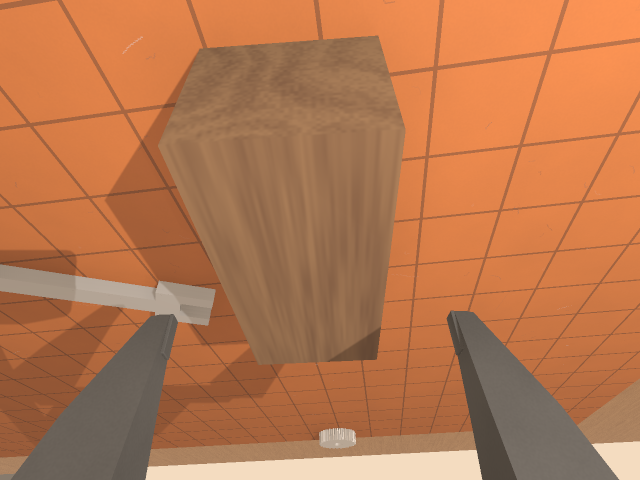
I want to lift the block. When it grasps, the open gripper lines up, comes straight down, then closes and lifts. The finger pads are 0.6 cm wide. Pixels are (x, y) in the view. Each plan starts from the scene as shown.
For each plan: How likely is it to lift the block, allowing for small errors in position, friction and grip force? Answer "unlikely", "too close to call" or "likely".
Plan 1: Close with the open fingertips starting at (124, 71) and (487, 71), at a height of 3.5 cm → unlikely
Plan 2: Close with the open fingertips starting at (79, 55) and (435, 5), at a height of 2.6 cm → unlikely
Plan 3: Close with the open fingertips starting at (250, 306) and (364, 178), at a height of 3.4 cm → unlikely
